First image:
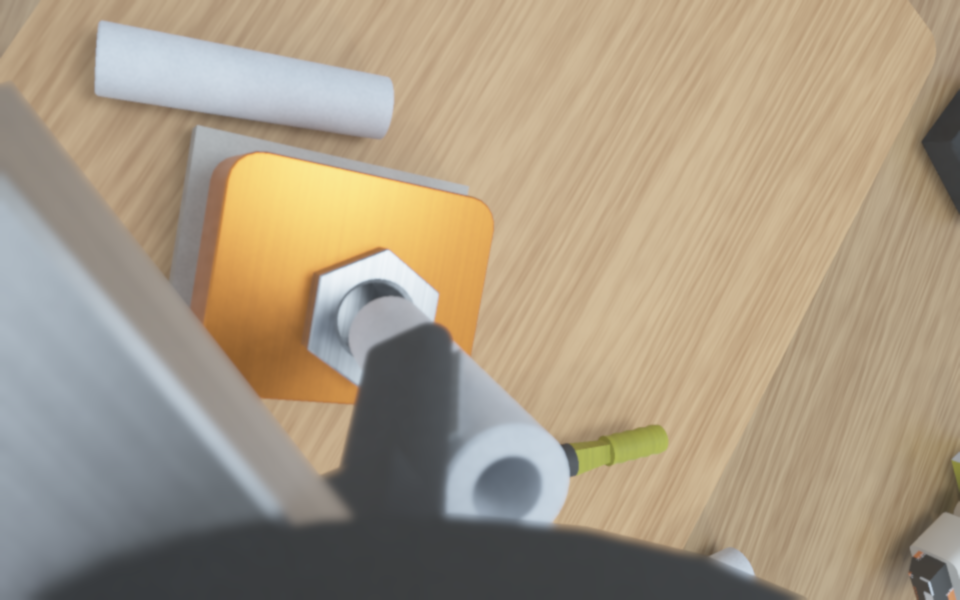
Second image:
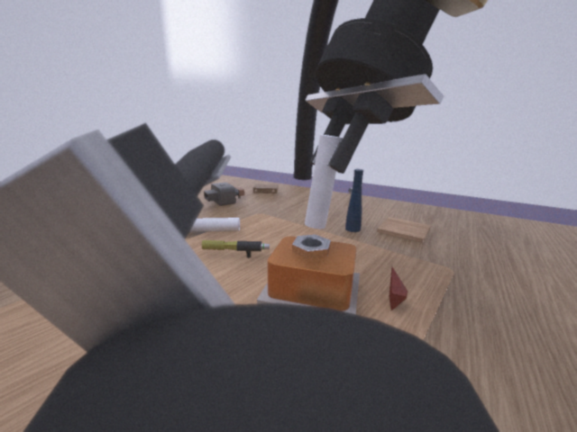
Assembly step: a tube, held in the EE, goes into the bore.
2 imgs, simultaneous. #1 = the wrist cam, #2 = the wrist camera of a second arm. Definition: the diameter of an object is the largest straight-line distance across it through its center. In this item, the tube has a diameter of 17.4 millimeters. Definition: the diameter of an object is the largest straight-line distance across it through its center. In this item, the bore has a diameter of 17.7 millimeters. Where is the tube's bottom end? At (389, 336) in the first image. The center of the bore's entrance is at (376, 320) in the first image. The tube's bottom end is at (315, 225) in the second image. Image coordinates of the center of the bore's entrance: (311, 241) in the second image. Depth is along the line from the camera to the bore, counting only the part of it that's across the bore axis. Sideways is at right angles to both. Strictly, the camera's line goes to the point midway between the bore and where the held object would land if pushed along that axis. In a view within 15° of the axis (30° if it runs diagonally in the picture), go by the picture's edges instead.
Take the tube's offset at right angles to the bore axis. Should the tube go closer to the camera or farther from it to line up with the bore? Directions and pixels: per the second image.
Closer
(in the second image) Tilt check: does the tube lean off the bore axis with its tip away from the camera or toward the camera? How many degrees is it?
5° toward
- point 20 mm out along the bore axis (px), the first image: (406, 336)
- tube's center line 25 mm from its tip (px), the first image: (417, 373)
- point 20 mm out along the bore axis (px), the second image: (313, 219)
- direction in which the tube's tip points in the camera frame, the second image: [-0.15, 0.95, 0.27]
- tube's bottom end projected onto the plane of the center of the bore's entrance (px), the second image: (314, 241)
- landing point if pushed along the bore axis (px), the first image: (368, 324)
